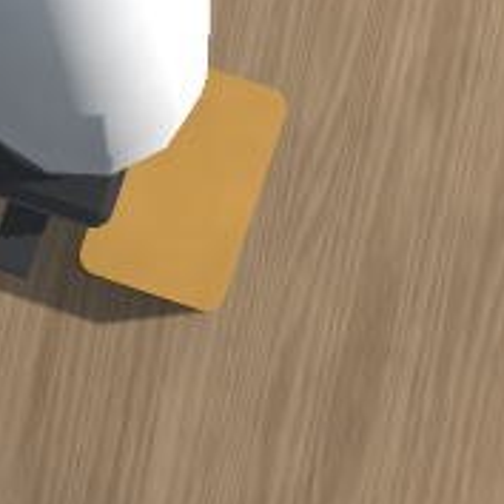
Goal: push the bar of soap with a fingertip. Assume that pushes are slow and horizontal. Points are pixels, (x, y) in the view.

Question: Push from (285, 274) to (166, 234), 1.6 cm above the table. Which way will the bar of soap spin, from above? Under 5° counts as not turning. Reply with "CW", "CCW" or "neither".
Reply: CW
